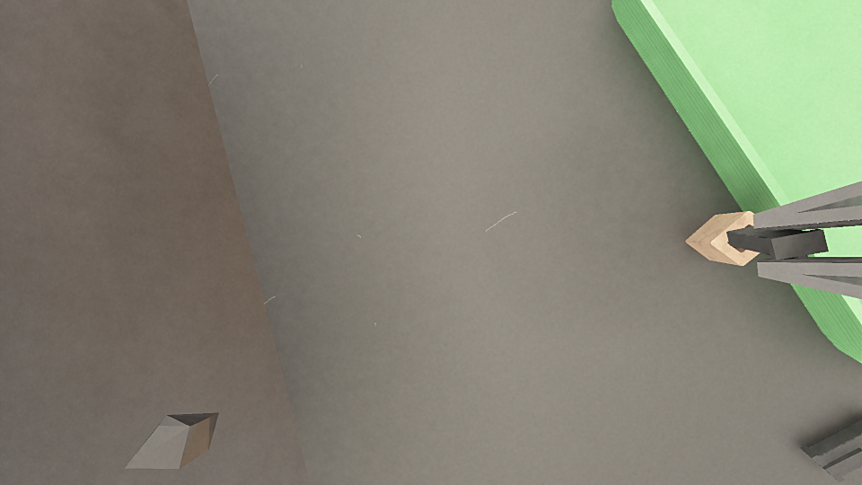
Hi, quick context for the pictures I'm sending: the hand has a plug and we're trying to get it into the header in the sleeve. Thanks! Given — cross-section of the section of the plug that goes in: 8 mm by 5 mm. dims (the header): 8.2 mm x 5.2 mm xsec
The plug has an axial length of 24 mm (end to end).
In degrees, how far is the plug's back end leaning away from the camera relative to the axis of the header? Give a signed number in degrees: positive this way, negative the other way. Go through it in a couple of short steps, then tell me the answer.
If it were straight, the plug would be seen about 24° from end-on
It's seen about 25° from end-on
Its back end leans 25 - 24 = 1° away from the camera, so its tip points toward the camera
So: 1
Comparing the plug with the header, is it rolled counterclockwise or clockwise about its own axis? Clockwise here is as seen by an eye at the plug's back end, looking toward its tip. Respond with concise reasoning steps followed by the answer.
Across its tip, its midline runs from (741, 228) to (745, 243)
Matched to the header, that would run from (736, 230) to (750, 241)
So it's rolled about 34° clockwise
So: Clockwise
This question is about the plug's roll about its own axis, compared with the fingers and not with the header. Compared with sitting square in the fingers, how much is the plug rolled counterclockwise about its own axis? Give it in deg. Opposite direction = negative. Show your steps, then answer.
Across its tip, its midline runs from (741, 228) to (745, 243)
Square in the fingers, that would run from (743, 227) to (743, 243)
So it's rolled about 11° counterclockwise
So: 11
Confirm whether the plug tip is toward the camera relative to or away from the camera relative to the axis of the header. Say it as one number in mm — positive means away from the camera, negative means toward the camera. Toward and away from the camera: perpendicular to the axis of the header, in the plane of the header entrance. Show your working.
Tip at (743, 235), header at (745, 238)
Gap along the axis ≈ 1.8 mm
Pushed straight in, it lands at (740, 235)
Its miss has a component of 5.4 px toward the camera
Scale that way ≈ 4.06 px/mm
Offset = 5.4 / 4.06 = 1.3 mm
So: -1.3
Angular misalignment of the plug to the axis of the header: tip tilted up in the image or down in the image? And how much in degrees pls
Up, 5 deg
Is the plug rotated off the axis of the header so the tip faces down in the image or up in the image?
Up
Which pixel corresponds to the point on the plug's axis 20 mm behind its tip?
(788, 243)
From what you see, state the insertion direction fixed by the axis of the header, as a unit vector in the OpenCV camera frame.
[0.38, -0.03, 0.93]
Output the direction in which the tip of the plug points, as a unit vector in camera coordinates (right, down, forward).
[0.36, -0.12, 0.92]
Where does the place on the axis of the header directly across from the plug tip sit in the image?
(748, 238)
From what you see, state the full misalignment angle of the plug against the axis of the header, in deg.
5 deg
